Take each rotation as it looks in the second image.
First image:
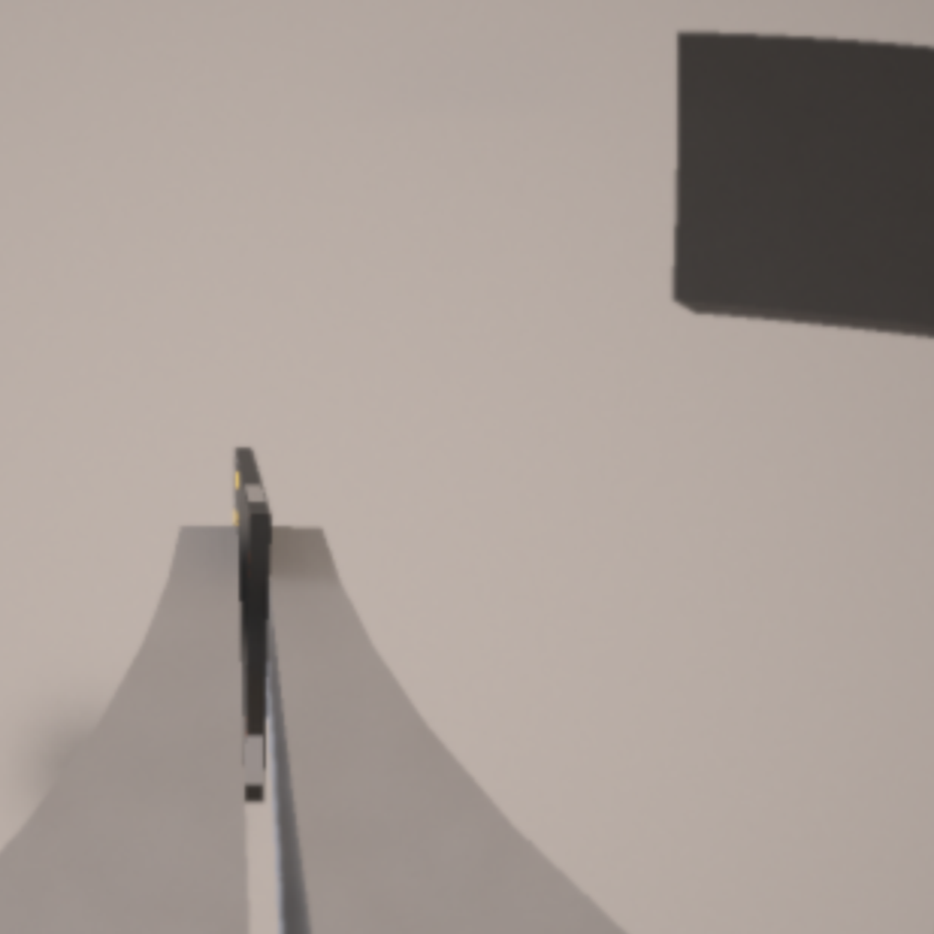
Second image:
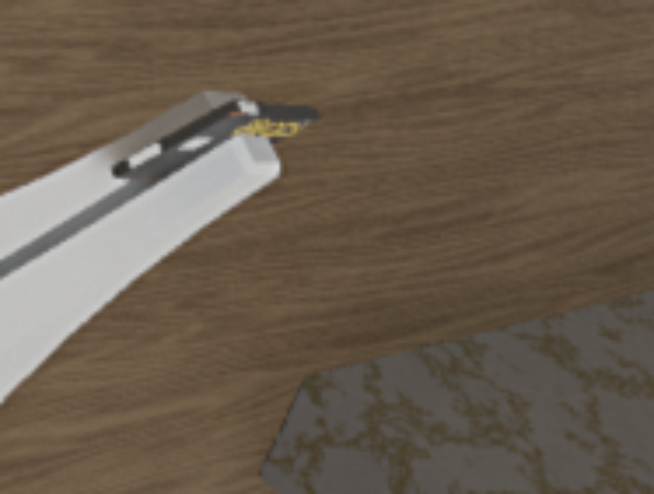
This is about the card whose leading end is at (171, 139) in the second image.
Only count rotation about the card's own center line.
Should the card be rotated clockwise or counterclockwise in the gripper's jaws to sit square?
Counterclockwise

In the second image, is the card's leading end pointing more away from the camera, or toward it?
Toward
